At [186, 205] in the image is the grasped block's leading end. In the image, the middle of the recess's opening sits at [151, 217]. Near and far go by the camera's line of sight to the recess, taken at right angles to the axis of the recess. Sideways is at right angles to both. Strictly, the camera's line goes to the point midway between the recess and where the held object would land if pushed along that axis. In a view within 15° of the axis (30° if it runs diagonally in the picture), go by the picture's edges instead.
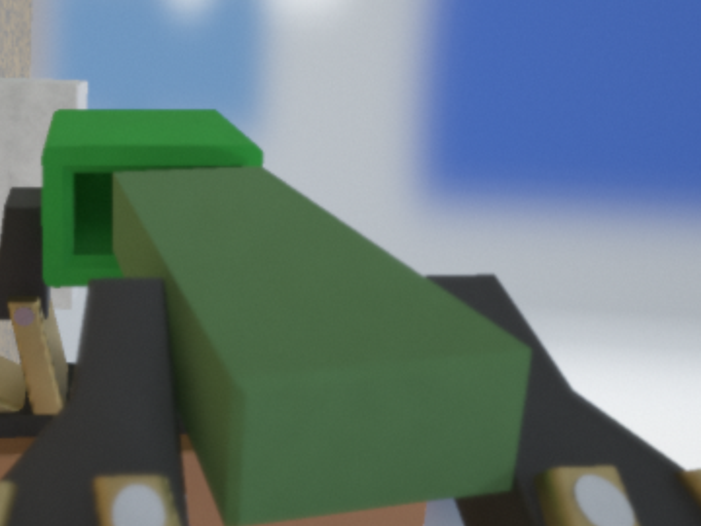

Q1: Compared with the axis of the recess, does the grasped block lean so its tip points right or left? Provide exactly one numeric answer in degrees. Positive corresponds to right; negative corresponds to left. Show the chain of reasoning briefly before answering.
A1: Tip at [186, 205]
50 mm back along its center line: [314, 358]
If it were straight, that would be at [261, 361]
The difference has a component of 51.1 px right
At about 8.97 px/mm, that's 51.1 / 8.97 = 5.7 mm
Its back end leans asin(5.7 / 50) = 7° that way, so its tip points left
Final answer: -7
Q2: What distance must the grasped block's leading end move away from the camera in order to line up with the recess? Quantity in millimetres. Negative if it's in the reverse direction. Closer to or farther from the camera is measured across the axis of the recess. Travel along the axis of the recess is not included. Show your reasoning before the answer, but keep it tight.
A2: Tip at [186, 205], recess at [151, 217]
Gap along the axis ≈ 4.0 mm
Pushed straight in, it lands at [183, 198]
Its miss has a component of 6.7 px toward the camera
Scale that way ≈ 4.7 px/mm
Offset = 6.7 / 4.7 = 1.4 mm
Final answer: 1.4
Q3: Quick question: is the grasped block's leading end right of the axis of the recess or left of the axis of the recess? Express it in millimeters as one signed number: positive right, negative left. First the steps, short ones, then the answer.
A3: Tip at [186, 205], recess at [151, 217]
Gap along the axis ≈ 4.0 mm
Pushed straight in, it lands at [183, 198]
Its miss has a component of 36.1 px right
Scale that way ≈ 4.96 px/mm
Offset = 36.1 / 4.96 = 7.3 mm
Final answer: 7.3
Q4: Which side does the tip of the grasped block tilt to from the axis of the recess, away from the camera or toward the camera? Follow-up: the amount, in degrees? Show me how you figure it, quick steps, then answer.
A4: Tip at [186, 205]
50 mm back along its center line: [314, 358]
If it were straight, that would be at [261, 361]
The difference has a component of 18.2 px away from the camera
At about 7.97 px/mm, that's 18.2 / 7.97 = 2.3 mm
Its back end leans asin(2.3 / 50) = 3° that way, so its tip points toward the camera
Final answer: Toward, 3°
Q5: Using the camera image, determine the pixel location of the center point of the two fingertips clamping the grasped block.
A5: [282, 301]
